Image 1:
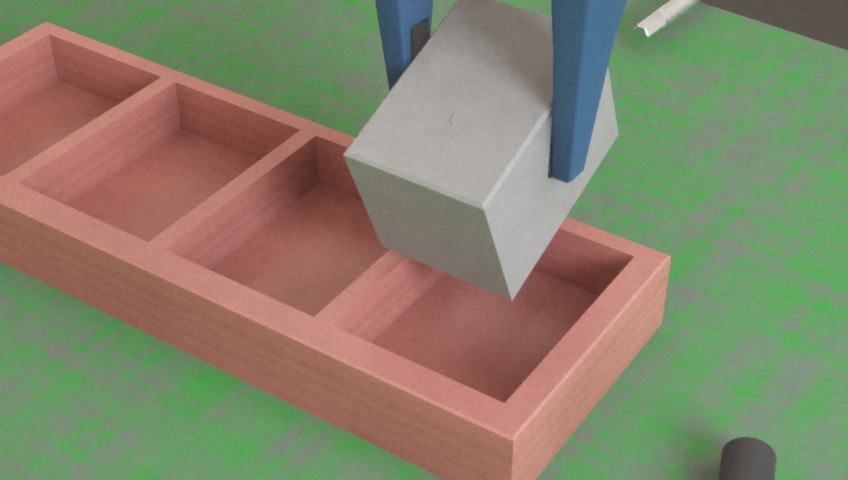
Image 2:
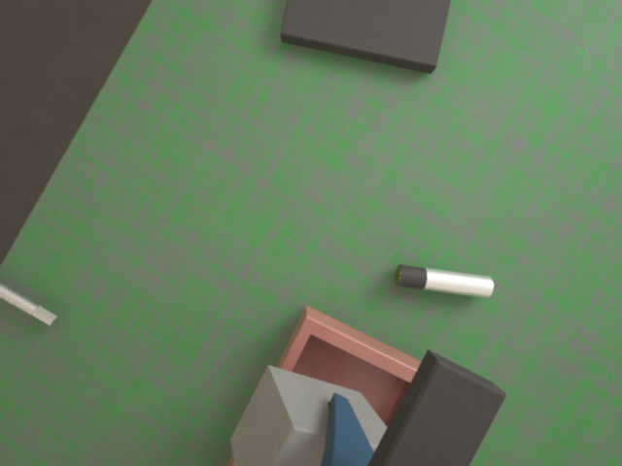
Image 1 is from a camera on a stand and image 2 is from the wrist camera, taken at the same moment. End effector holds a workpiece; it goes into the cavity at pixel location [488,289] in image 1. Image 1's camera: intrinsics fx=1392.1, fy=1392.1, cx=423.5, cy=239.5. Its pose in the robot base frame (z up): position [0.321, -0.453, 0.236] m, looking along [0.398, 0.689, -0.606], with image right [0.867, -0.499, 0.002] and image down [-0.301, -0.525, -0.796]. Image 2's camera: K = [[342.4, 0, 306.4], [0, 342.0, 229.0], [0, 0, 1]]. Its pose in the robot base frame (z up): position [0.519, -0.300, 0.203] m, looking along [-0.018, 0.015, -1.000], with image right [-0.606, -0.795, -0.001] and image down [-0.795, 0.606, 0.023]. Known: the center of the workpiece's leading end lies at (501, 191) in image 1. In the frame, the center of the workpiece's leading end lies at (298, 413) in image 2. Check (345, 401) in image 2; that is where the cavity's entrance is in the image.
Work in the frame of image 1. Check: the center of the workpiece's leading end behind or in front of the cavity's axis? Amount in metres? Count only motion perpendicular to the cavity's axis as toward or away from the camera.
0.020 m behind

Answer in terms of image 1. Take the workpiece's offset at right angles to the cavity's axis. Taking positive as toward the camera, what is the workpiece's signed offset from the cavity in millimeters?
-20 mm

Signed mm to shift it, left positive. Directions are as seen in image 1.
2 mm

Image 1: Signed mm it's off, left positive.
-2 mm

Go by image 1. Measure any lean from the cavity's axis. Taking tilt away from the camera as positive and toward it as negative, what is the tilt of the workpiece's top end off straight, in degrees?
-19°

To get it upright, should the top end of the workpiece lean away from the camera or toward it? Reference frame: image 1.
away

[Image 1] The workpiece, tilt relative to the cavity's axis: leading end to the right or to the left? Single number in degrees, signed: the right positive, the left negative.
+11

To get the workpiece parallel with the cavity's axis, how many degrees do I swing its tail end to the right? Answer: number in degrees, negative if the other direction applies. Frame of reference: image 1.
+11
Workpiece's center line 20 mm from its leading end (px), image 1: (485, 135)
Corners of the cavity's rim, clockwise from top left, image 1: (332, 325), (474, 195), (634, 256), (504, 403)
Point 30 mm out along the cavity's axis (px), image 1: (492, 170)
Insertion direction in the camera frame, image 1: [0.00, 0.80, 0.61]
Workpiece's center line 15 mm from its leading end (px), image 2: (311, 440)
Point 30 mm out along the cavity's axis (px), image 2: (354, 445)
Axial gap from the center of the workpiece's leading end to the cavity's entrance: 0.011 m
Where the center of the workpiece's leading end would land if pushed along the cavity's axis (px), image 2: (299, 399)
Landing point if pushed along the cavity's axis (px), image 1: (499, 232)

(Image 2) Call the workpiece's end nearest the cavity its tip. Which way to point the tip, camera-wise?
Away from the camera.

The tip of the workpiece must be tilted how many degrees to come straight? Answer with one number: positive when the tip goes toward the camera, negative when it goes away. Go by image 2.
-12°
